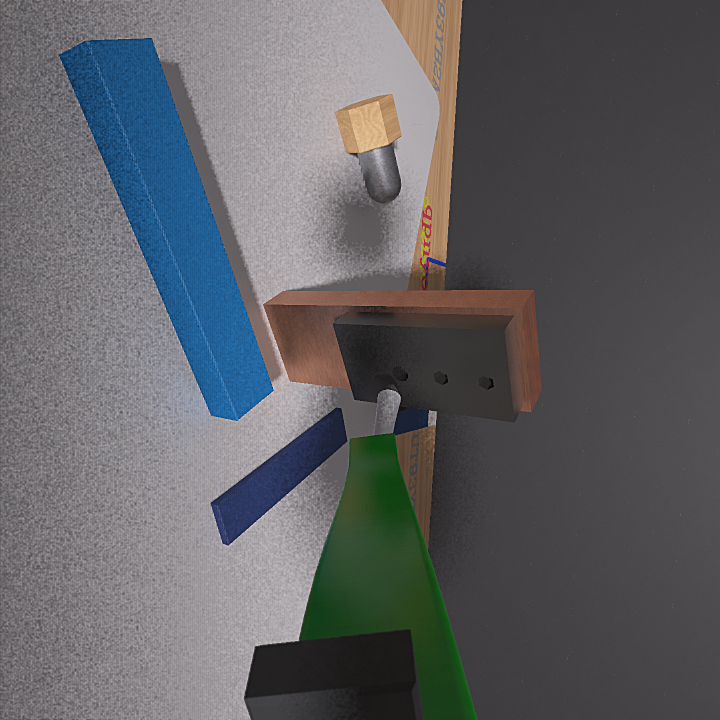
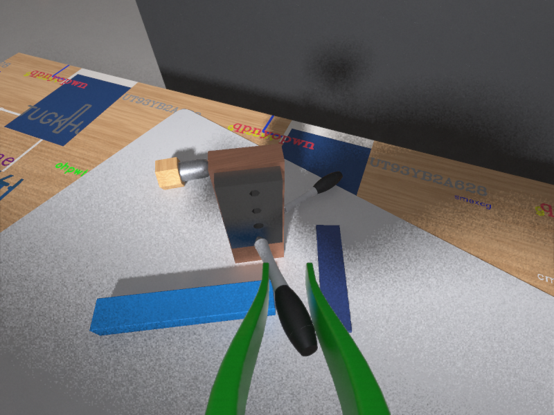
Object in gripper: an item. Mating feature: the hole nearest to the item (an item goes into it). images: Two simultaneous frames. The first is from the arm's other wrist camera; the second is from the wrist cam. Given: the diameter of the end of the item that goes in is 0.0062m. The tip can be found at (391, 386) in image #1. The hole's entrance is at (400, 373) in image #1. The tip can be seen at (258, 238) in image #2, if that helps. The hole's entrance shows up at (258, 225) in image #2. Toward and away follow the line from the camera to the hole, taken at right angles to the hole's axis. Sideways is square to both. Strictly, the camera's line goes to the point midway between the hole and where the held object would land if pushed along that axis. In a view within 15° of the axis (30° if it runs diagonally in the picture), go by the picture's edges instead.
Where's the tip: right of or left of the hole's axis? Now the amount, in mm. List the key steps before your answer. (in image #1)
Tip at (391, 386), hole at (400, 373)
Gap along the axis ≈ 10.6 mm
Pushed straight in, it lands at (403, 372)
Its miss has a component of 1.6 px right
Scale that way ≈ 2.49 px/mm
Offset = 1.6 / 2.49 = 0.6 mm
Answer: Right, 0.6 mm
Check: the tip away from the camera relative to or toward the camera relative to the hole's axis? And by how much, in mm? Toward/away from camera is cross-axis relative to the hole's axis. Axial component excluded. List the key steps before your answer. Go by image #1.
Image #1: tip at (391, 386), hole at (400, 373)
Image #2: tip at (258, 238), hole at (258, 225)
Let g be the gap along the axis, d the offset away from image #1's camera, and s the offset to the right in image #1
s ≈ 0.6 mm
In image #1 it looks 5.9 mm out along the axis: 0.69 g + 0.72 d = 5.9
In image #2 it looks -1.0 mm across the axis (right is positive): 0.72 d + 0.7 s = -1.0
Solving: g = 10.6 mm, d = -2.0 mm
Answer: Toward, 2.0 mm
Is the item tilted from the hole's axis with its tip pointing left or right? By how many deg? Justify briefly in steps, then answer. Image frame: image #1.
Tip at (391, 386)
20 mm back along its center line: (384, 426)
If it were straight, that would be at (365, 416)
The difference has a component of 20.5 px right
At about 2.81 px/mm, that's 20.5 / 2.81 = 7.3 mm
Its rear end leans asin(7.3 / 20) = 21° that way, so its tip points left
Answer: Left, 21 degrees
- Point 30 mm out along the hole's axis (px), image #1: (362, 417)
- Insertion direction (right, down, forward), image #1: [0.51, -0.51, 0.70]
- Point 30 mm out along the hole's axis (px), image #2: (263, 266)
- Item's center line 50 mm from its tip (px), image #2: (285, 297)
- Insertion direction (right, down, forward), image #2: [-0.14, -0.81, 0.58]
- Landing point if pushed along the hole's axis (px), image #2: (256, 224)
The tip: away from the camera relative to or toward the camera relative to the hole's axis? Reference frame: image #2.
Toward
